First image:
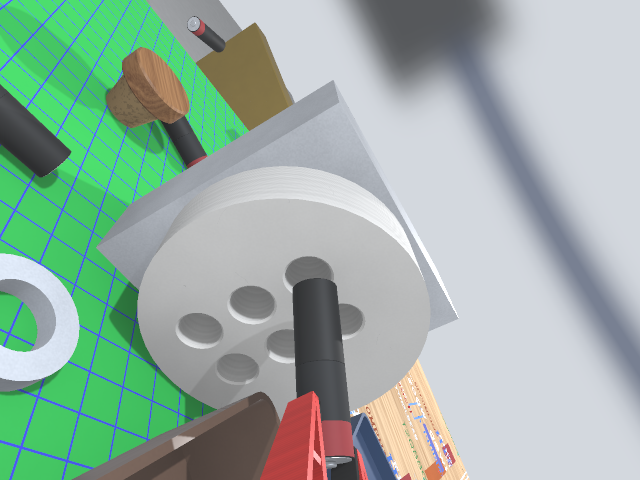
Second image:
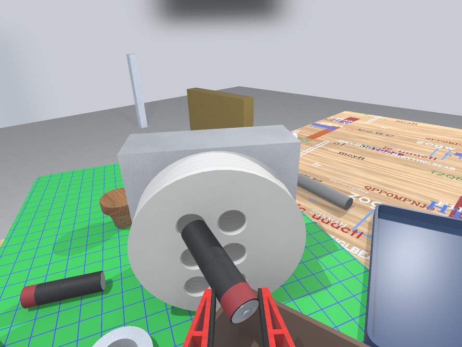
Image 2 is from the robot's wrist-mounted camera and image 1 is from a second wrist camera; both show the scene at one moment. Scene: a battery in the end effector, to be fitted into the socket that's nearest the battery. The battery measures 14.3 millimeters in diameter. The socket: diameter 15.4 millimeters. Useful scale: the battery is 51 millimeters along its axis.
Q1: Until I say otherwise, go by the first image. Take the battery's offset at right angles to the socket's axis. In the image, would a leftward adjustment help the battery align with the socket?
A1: Yes

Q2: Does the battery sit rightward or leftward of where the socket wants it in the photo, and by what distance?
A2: Rightward, 2.0 mm

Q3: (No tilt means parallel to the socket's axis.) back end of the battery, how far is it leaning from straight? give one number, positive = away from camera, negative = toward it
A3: +25°

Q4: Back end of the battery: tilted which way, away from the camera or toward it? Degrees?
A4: Away from the camera, 25°

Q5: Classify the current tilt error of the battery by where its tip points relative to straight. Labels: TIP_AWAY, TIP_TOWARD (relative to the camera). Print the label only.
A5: TIP_TOWARD

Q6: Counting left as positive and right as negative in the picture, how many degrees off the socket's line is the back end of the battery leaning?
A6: -3°

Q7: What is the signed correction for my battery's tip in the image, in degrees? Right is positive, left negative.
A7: 3°

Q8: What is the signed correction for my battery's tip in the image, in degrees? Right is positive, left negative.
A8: 3°
